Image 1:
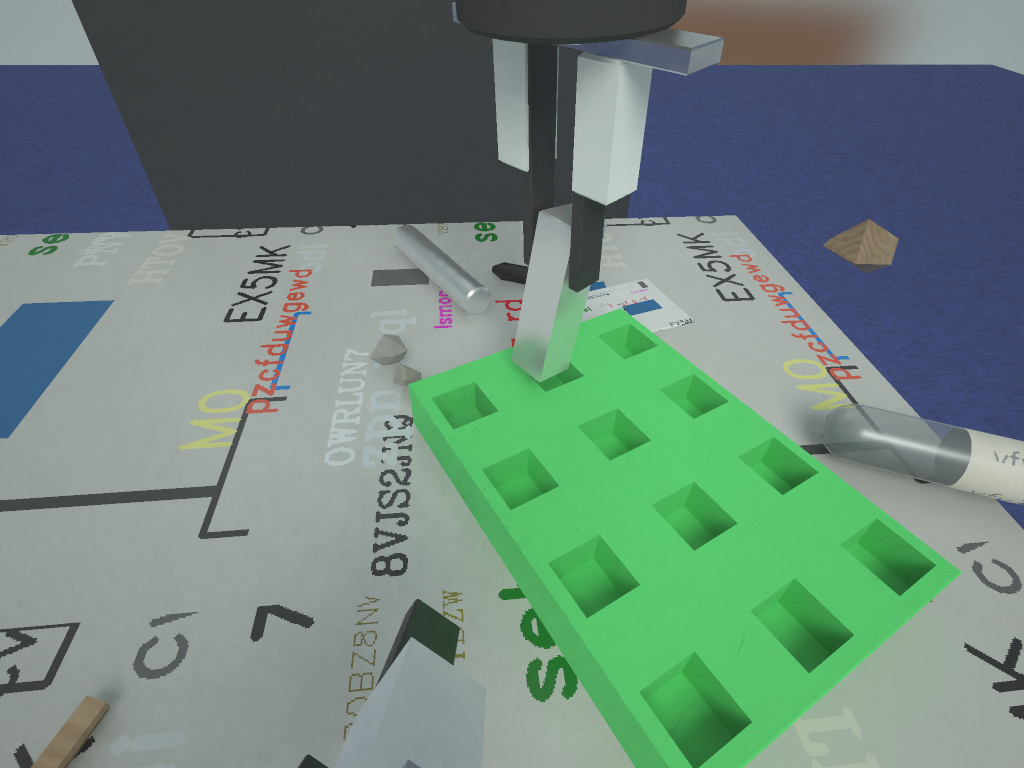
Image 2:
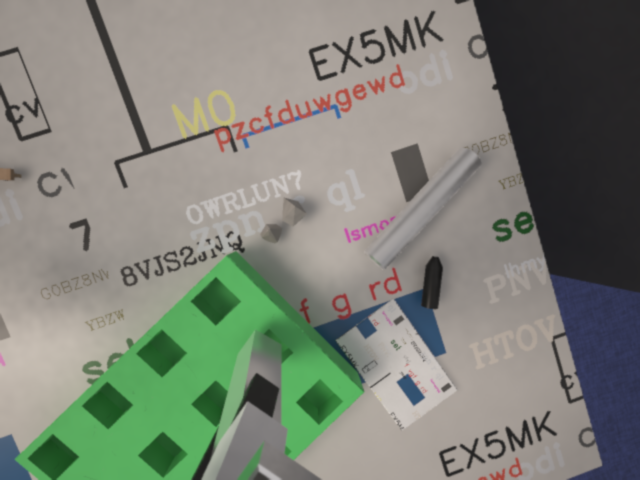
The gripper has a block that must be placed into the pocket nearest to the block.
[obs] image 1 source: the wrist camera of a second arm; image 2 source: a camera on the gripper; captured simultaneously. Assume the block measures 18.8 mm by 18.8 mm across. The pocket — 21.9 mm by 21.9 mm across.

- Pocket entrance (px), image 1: (551, 370)
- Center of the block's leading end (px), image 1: (539, 365)
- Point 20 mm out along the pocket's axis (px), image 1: (554, 336)
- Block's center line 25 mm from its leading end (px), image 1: (549, 320)
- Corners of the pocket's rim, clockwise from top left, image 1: (520, 364), (557, 350), (584, 376), (545, 391)
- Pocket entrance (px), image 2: (268, 352)
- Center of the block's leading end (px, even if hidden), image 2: (259, 348)
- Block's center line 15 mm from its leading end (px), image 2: (257, 362)
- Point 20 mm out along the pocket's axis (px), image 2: (264, 368)
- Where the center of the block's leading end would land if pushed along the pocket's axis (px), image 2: (261, 344)
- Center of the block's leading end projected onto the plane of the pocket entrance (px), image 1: (538, 375)
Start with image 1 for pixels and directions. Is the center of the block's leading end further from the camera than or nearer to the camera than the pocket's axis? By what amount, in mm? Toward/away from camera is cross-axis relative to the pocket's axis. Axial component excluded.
4.1 mm nearer
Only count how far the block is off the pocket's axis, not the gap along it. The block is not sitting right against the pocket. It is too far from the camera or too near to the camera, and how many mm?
Too near to the camera, by 4.1 mm.
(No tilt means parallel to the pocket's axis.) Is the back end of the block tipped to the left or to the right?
right
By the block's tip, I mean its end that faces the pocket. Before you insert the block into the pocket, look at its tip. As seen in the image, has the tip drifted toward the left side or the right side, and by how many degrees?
The left side, 6.9 degrees
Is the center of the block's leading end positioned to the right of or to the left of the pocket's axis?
Left
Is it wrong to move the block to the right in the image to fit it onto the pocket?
No
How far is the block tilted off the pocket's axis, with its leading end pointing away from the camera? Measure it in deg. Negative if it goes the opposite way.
-3.3
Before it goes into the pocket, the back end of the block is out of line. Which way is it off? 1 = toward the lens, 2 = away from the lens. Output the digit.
2
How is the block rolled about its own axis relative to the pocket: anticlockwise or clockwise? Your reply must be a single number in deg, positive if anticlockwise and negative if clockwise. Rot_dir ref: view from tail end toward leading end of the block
11.0
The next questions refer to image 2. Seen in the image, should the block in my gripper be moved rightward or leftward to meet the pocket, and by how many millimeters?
Rightward, 6.1 mm
